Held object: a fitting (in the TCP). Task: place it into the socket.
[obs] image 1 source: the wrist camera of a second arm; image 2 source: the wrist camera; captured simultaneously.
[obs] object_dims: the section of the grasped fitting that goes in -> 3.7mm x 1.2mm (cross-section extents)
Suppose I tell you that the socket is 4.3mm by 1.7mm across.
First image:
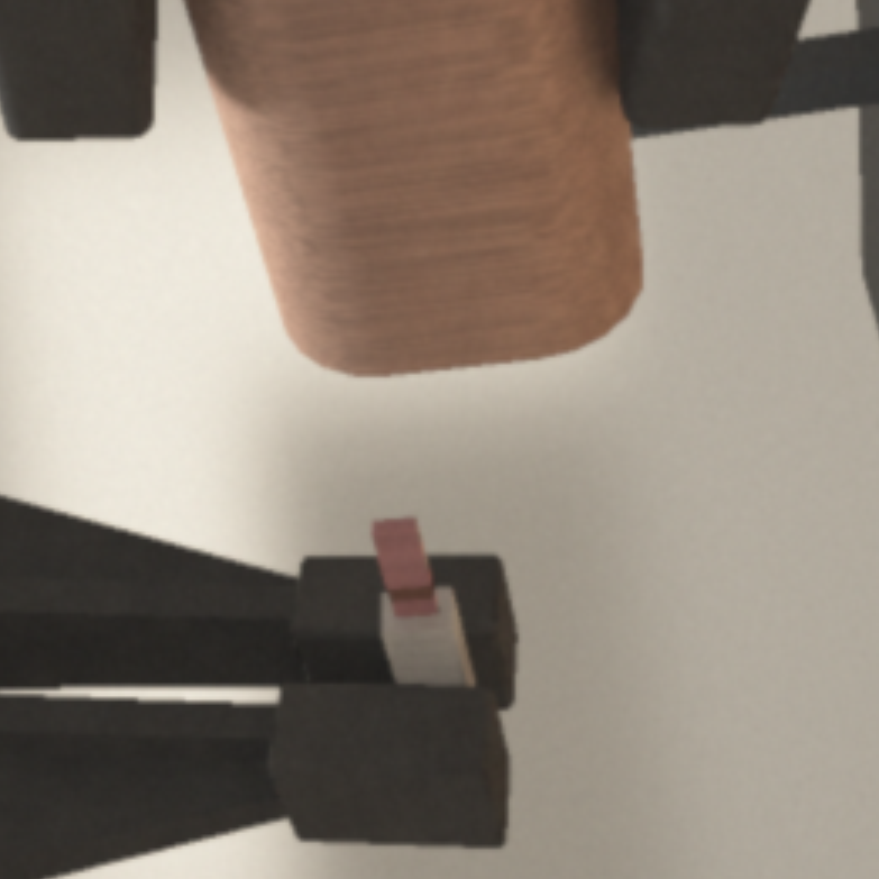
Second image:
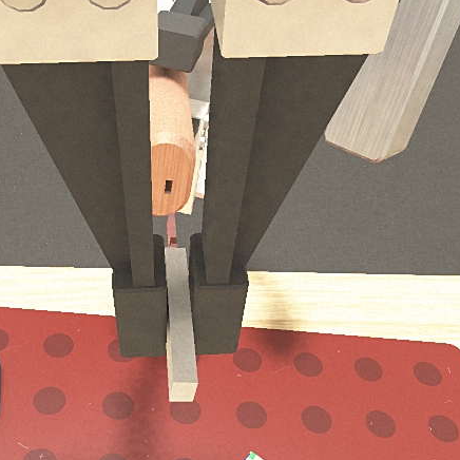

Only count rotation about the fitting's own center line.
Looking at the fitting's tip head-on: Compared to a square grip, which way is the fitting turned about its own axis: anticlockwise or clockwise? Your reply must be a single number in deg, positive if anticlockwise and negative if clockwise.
+6
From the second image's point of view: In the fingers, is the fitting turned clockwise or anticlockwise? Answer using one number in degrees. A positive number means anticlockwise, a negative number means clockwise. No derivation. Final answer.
-6
